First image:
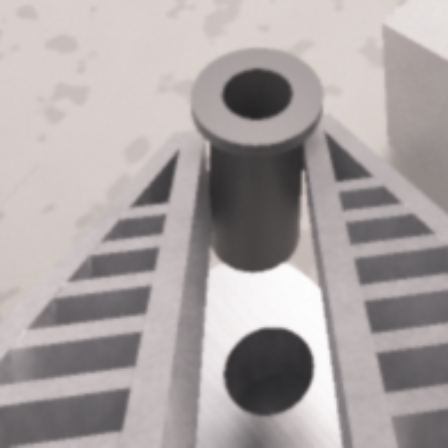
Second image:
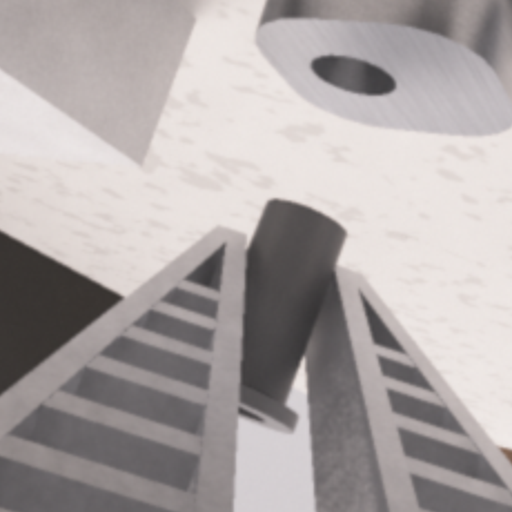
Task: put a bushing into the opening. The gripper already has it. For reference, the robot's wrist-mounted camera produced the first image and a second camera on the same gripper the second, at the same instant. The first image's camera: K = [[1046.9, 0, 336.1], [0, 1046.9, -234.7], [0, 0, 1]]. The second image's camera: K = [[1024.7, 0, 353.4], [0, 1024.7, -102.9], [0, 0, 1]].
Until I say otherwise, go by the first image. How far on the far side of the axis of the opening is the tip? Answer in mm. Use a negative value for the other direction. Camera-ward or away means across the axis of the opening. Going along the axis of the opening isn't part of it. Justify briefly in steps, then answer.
The first image: tip at (254, 233), opening at (269, 369)
The second image: tip at (306, 218), opening at (353, 75)
Let g be the gap along the axis, d the offset away from the first image's camera, and s the offset to the right in the first image
s ≈ 0.5 mm
In the first image it looks 16.2 mm out along the axis: 0.55 g + 0.84 d = 16.2
In the second image it looks 20.8 mm out along the axis: 0.93 g + 0.38 d - 0.03 s = 20.8
Solving: g = 19.8 mm, d = 6.3 mm
Answer: 6.3
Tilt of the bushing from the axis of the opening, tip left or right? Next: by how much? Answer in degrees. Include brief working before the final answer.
Tip at (254, 233)
20 mm back along its center line: (256, 126)
If it were straight, that would be at (240, 127)
The difference has a component of 16.4 px right
At about 7.88 px/mm, that's 16.4 / 7.88 = 2.1 mm
Its tail end leans asin(2.1 / 20) = 6° that way, so its tip points left
Answer: 6° left
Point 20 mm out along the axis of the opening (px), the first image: (256, 275)
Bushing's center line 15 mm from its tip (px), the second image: (265, 325)
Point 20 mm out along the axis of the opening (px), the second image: (316, 210)
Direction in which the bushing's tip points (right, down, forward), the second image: [0.34, -0.78, 0.53]
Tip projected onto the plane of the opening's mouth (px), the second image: (342, 89)
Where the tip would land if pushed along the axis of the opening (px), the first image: (267, 326)
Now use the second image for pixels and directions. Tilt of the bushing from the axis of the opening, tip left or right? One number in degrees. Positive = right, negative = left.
6
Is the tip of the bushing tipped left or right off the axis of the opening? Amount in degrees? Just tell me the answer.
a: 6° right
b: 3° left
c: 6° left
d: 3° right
a
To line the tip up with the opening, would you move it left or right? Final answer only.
Right
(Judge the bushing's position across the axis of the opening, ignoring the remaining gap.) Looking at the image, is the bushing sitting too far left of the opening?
Yes
